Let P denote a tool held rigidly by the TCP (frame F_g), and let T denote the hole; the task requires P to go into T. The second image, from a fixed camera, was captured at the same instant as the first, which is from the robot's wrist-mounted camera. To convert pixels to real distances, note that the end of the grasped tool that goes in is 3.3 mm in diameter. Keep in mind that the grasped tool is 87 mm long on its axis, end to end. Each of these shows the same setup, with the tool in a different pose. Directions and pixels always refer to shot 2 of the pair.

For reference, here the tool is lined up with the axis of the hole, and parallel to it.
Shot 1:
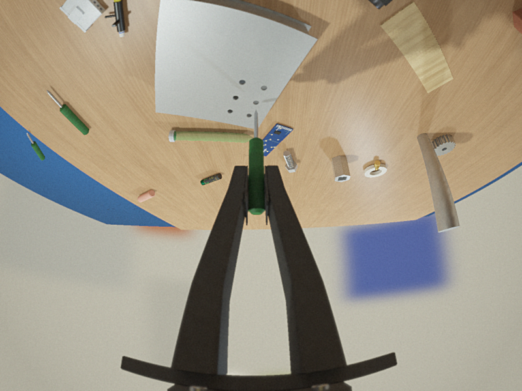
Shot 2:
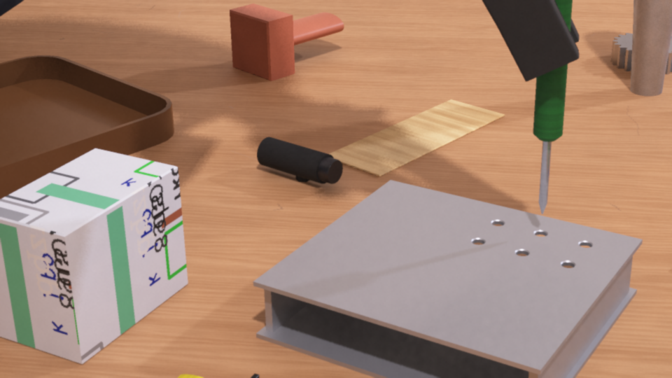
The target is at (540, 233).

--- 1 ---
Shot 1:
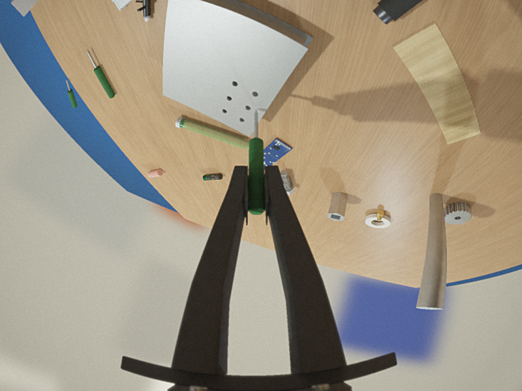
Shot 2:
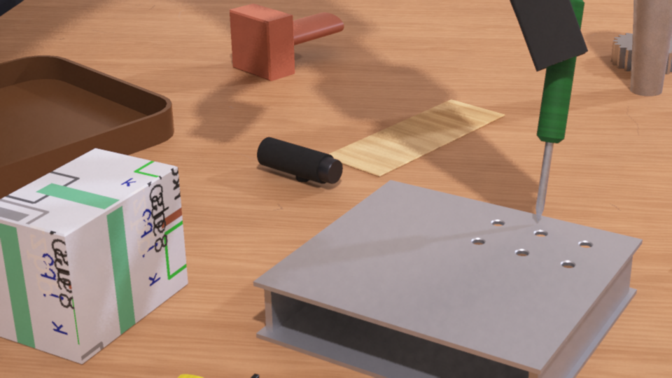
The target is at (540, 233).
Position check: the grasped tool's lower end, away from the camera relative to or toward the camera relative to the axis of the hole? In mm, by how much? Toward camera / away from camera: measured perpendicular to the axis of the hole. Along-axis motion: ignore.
Away, 8 mm
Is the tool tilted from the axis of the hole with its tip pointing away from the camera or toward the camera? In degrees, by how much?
Toward, 20°
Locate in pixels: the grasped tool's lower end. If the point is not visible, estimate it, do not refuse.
(537, 221)
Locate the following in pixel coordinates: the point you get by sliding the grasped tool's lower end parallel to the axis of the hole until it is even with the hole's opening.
(537, 224)
